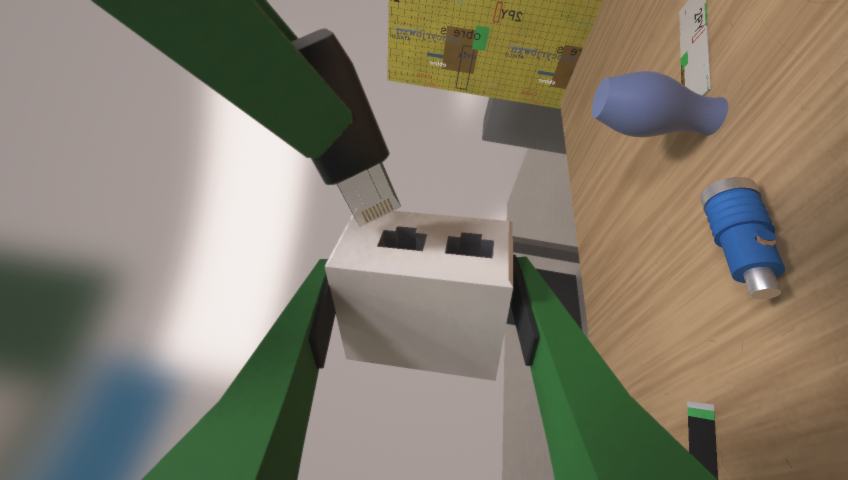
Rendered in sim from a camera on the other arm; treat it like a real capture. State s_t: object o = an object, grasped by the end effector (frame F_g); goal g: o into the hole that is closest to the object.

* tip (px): [377, 211]
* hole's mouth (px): [402, 240]
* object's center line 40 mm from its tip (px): [300, 52]
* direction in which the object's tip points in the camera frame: [0.30, 0.73, 0.61]
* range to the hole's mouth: 10.6 cm
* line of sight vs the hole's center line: 51°
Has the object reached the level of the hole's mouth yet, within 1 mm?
no
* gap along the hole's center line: 8.6 mm
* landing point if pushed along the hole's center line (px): [380, 237]
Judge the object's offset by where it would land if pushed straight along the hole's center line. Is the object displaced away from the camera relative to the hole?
Yes
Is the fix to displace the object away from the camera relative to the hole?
No
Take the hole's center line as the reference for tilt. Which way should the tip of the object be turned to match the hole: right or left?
Left
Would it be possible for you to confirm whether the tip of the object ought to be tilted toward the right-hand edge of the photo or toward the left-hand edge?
It ought to be tilted toward the left-hand edge.
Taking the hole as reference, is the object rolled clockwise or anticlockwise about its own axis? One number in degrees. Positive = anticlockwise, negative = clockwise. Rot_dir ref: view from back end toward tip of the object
32
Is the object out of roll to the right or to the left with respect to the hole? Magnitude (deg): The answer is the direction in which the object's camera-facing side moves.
right, 32°
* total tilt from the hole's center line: 17°
